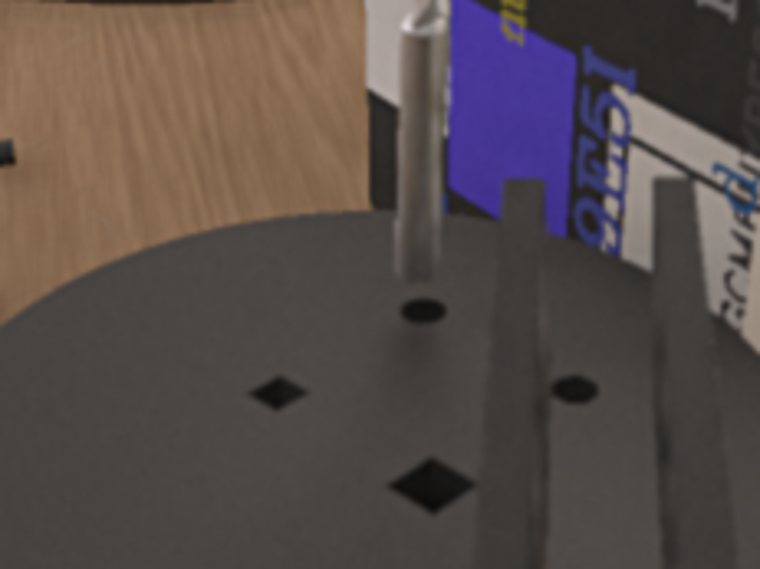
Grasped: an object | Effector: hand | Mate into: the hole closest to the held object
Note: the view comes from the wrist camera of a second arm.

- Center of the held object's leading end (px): (417, 273)
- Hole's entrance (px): (423, 311)
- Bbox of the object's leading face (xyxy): [400, 264, 435, 283]
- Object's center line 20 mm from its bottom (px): (422, 112)
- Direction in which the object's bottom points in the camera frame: [-0.08, 0.83, 0.56]
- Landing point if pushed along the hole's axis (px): (417, 311)
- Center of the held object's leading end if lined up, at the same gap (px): (423, 273)
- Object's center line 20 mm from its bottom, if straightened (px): (418, 109)
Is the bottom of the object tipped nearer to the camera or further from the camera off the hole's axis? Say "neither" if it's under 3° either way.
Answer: neither
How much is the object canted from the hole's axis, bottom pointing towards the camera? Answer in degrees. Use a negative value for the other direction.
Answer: -2
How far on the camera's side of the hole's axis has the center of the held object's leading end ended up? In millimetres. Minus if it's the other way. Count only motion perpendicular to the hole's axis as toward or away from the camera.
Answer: 0.2
